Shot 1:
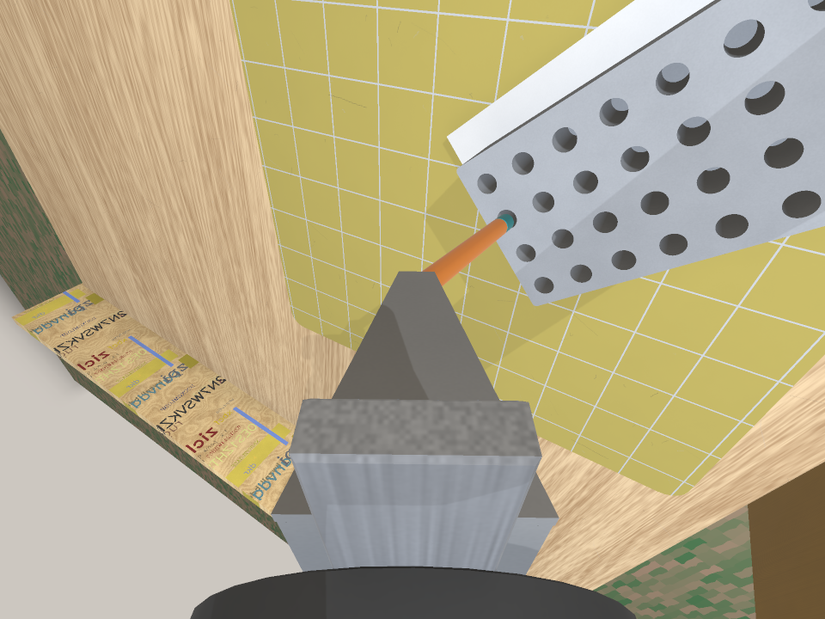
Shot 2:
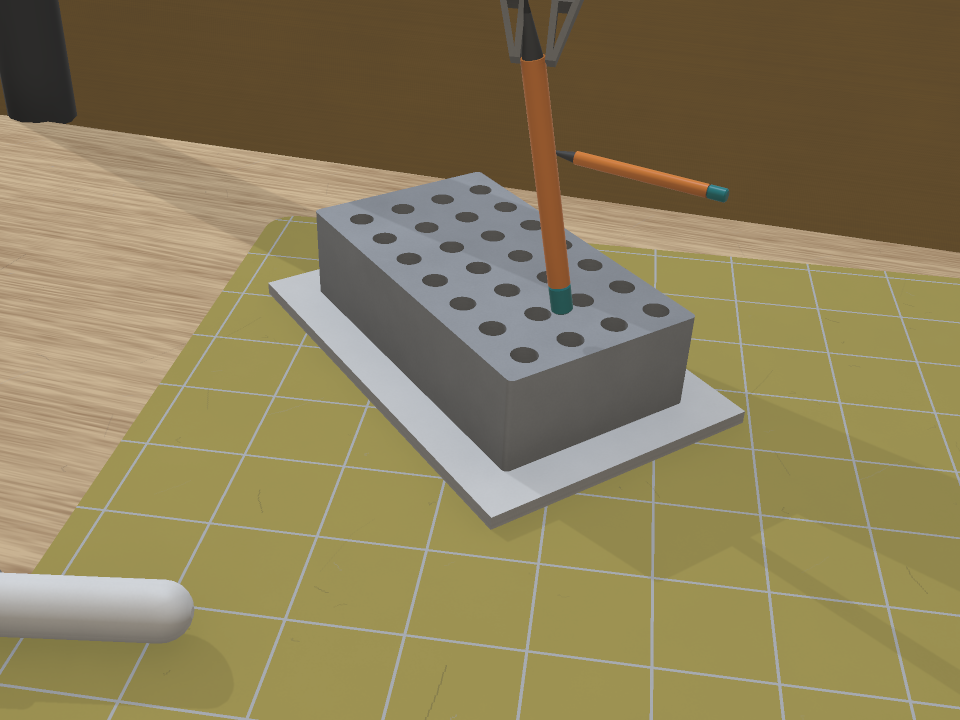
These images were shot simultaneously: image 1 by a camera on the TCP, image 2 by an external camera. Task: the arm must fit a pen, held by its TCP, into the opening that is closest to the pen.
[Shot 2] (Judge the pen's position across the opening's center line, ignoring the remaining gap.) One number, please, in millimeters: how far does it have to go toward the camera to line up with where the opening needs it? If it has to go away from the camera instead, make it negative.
+2.9 mm

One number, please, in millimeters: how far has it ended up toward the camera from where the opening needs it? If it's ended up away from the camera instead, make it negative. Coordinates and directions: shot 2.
-2.9 mm

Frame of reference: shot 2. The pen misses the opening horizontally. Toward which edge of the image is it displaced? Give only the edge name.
left

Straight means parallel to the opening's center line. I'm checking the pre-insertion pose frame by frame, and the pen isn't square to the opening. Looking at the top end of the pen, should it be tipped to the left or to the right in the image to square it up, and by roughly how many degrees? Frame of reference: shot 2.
To the right, about 10°
